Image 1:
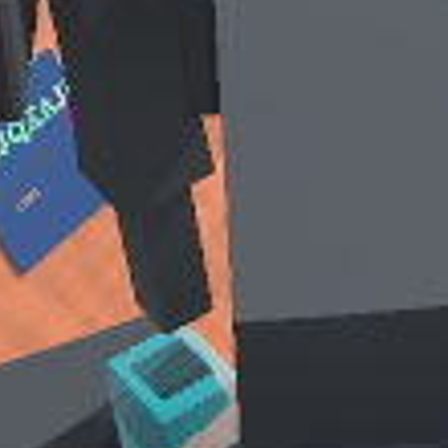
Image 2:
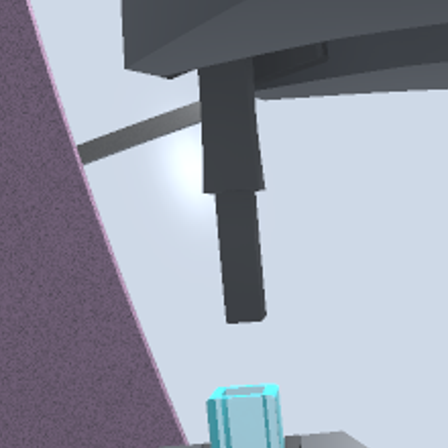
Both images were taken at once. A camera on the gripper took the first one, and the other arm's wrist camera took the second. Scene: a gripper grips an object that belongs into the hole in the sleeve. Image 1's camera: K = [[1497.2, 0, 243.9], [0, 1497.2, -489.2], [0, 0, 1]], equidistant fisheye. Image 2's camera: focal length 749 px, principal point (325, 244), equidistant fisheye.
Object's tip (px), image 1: (174, 308)
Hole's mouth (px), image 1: (170, 368)
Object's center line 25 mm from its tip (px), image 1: (125, 64)
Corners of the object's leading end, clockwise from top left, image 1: (136, 304), (183, 279), (213, 311), (166, 337)
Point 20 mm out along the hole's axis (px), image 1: (141, 195)
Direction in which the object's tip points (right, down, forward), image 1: [0.10, 0.94, 0.34]
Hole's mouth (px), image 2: (243, 390)
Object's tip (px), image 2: (246, 320)
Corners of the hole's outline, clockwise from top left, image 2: (225, 388), (265, 385), (261, 393), (220, 396)
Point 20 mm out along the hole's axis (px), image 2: (228, 219)
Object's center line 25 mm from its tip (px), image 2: (228, 106)
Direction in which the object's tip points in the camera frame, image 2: [0.08, 1.00, 0.03]
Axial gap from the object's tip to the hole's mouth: 8.2 mm
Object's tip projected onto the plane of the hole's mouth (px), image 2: (253, 389)
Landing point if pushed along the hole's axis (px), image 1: (185, 373)

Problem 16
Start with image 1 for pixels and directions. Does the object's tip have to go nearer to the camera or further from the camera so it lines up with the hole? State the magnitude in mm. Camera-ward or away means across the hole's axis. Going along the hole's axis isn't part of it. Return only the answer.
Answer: Further, 0.7 mm

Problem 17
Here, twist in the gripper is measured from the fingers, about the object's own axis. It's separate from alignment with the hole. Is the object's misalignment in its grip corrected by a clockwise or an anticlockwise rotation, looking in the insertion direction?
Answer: Clockwise

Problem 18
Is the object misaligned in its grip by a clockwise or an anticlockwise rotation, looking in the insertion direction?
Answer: Anticlockwise

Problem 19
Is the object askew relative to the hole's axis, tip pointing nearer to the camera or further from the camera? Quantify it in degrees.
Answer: Further, 1°

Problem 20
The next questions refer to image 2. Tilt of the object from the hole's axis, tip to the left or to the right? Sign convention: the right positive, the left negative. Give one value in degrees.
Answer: 0
